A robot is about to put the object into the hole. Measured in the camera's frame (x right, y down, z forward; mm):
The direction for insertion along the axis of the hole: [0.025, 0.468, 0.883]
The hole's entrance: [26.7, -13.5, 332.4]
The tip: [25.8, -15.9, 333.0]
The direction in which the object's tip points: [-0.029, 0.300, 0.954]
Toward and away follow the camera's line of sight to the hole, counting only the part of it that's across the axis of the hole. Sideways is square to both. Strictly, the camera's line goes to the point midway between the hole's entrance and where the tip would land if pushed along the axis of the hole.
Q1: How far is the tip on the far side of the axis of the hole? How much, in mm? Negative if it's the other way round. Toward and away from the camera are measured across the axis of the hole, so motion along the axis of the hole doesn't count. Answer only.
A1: 2
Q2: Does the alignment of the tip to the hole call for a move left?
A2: No
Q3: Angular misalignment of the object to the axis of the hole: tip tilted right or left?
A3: Left
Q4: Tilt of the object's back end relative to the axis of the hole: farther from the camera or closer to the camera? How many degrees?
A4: Closer, 10°
